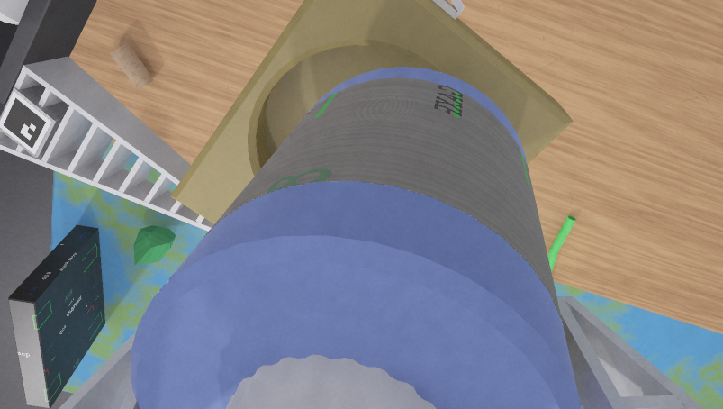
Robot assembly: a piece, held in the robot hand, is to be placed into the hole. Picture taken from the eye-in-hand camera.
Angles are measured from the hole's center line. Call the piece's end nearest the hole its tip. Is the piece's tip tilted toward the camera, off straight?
No.
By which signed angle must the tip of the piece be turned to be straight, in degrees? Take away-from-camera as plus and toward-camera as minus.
-2°
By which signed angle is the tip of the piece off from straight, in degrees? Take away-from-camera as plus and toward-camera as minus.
+2°
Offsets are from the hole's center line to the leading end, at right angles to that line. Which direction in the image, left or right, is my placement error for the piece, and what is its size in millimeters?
Right, 12.5 mm
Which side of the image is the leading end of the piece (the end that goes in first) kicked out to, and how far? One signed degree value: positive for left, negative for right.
-8°
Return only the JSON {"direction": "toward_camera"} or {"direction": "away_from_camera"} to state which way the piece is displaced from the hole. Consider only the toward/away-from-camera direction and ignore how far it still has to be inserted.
{"direction": "toward_camera"}
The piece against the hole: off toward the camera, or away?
toward the camera
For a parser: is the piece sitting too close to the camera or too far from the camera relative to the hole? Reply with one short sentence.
It is too close to the camera.
